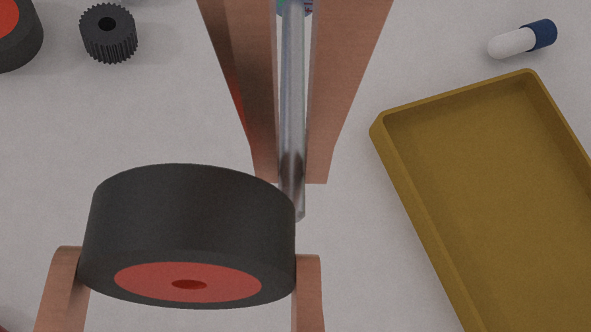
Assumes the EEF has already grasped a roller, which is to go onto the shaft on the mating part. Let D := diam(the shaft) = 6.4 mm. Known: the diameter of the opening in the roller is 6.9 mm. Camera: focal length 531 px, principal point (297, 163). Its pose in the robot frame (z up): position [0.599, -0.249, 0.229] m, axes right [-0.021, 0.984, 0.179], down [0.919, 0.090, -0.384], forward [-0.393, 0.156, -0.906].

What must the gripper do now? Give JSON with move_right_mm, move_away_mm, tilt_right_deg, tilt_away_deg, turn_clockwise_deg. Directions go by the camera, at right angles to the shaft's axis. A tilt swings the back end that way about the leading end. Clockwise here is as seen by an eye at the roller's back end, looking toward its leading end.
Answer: {"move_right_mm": 20.4, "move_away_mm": 5.7, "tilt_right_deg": 0, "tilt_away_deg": 0, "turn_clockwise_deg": 0}
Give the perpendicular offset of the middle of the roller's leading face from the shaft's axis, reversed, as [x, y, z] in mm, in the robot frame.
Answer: [0.4, 20.7, -4.2]
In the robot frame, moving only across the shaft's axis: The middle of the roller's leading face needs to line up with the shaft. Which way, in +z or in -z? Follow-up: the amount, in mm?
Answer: -z, 4.2 mm
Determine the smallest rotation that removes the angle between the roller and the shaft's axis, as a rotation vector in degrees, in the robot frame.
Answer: [0, 0, 0]
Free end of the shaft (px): (291, 219)
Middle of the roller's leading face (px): (197, 208)
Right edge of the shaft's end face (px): (300, 220)
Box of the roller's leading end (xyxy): [94, 160, 295, 242]
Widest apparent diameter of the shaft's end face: 19 px
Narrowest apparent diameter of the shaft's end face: 7 px
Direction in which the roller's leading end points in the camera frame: [0.00, -0.88, 0.48]
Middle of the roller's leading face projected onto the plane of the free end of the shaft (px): (197, 204)
